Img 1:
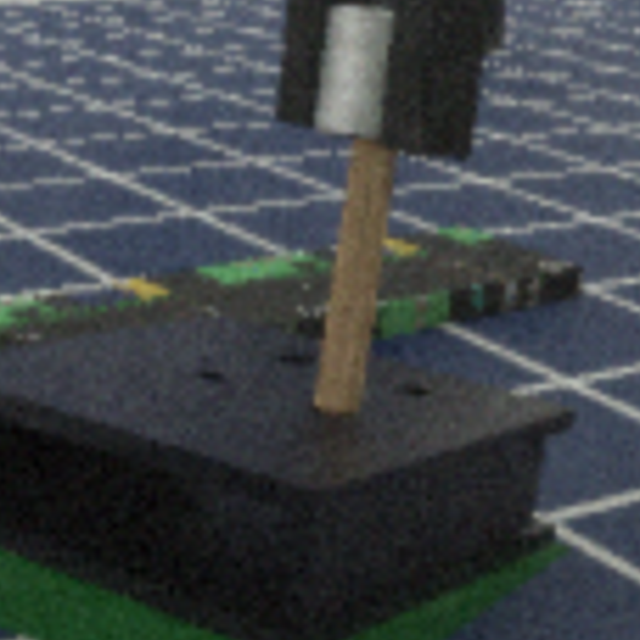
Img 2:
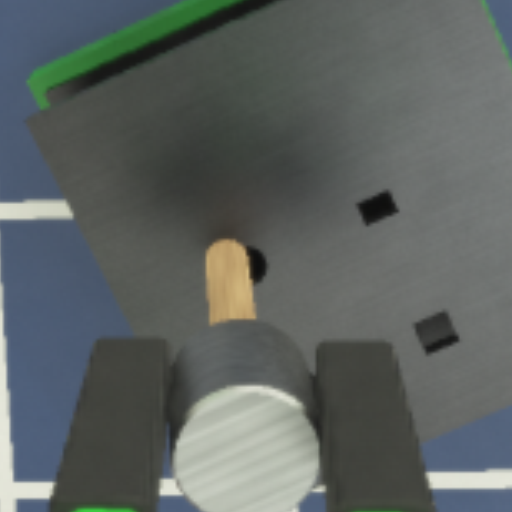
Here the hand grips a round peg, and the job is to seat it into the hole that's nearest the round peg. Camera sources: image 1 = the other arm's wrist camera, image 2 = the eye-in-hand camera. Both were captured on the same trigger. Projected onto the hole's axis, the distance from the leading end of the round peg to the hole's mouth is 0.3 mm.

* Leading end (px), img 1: (335, 414)
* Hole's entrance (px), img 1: (334, 410)
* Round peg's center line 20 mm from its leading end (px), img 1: (359, 254)
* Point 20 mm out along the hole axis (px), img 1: (354, 253)
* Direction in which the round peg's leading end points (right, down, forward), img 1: [-0.13, 0.98, 0.17]
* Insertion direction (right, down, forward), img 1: [-0.09, 0.97, 0.25]
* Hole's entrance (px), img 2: (245, 266)
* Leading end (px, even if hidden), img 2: (226, 256)
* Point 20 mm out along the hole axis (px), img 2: (245, 324)
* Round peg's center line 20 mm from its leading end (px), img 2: (233, 324)
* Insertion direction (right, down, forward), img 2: [0.02, -0.17, 0.98]
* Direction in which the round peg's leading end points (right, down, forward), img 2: [-0.04, -0.24, 0.97]
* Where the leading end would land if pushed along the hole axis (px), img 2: (226, 255)
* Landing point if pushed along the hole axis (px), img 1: (334, 417)
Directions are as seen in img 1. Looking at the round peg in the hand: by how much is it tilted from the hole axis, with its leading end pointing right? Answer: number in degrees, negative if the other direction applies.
-1
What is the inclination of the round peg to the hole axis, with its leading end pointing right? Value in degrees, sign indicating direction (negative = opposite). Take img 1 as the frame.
-1
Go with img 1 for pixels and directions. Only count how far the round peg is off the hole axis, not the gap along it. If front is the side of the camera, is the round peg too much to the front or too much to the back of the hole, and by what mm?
Too much to the front, 3.0 mm.
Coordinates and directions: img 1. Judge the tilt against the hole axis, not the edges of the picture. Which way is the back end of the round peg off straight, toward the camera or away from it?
Away from the camera, by 5°.
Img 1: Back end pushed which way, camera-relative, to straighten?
Toward the camera.
